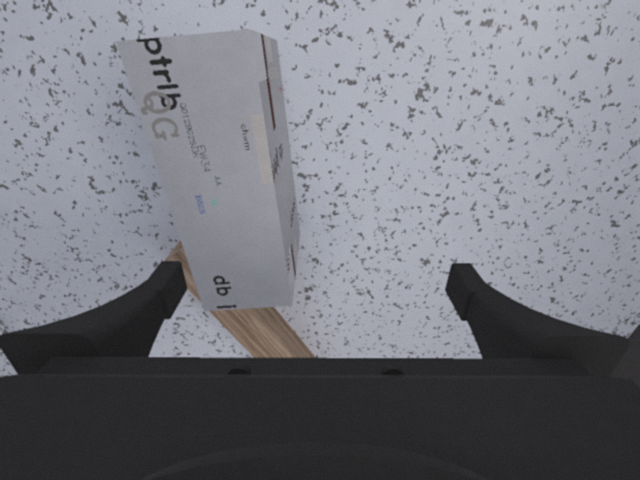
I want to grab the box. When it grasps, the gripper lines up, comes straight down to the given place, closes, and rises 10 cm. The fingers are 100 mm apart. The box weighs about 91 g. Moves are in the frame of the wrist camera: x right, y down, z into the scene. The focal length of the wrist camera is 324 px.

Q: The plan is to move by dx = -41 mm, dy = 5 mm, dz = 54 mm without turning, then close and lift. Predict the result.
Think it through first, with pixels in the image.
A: Open fingertips: (150, 274) and (333, 275)
Their height above the table: 50 mm
Way in: clear.
The fingers overlap it by 25 mm from their tips.
Width at the pads: 42 mm
Once gripped, the pads press on it head-on.
Weight: about 91 g
Center of mass: (241, 172), 55 mm horizontally from the middle of where it's gripped
The pads can hold that.
Answer: It's held firmly, and lifts cleanly.

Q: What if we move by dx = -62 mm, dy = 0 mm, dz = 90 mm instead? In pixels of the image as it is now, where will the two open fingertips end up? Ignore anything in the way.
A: (148, 260) and (299, 261)

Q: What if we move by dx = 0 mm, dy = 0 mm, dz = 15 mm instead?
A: (199, 271) and (433, 273)

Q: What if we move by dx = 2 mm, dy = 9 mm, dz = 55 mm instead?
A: (231, 280) and (412, 281)

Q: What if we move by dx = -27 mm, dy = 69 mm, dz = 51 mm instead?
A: (173, 393) and (359, 393)
